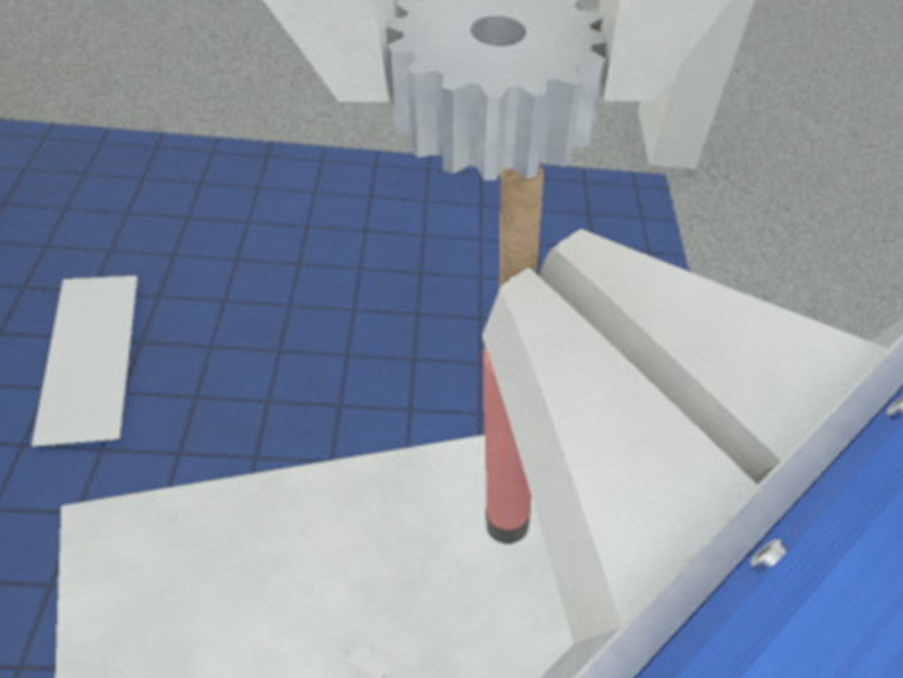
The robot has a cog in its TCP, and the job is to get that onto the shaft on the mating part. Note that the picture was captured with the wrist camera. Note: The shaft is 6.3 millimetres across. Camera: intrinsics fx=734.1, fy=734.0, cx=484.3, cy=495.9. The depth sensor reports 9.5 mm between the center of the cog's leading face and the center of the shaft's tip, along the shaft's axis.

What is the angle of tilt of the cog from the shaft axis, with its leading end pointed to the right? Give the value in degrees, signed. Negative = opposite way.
-2.7
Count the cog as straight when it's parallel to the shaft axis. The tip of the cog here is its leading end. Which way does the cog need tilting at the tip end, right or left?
Right
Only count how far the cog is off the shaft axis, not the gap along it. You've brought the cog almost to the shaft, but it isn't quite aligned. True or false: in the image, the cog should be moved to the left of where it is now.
False
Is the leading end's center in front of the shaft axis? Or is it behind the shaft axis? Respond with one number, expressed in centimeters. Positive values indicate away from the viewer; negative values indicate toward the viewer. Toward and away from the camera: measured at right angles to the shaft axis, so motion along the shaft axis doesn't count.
-0.10
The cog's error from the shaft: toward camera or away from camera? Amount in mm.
Toward camera, 1.0 mm.
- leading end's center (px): (493, 113)
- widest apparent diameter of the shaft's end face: 37 px
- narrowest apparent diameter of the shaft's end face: 24 px
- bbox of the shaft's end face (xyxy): [503, 158, 540, 182]
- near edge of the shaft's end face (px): (522, 182)
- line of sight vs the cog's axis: 57.5 deg
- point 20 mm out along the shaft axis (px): (528, 28)
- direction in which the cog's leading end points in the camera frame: [-0.04, 0.50, 0.87]
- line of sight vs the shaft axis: 53.6 deg
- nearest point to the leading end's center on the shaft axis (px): (524, 109)
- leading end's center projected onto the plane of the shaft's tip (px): (493, 174)
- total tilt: 2.8 deg
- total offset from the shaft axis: 0.43 cm
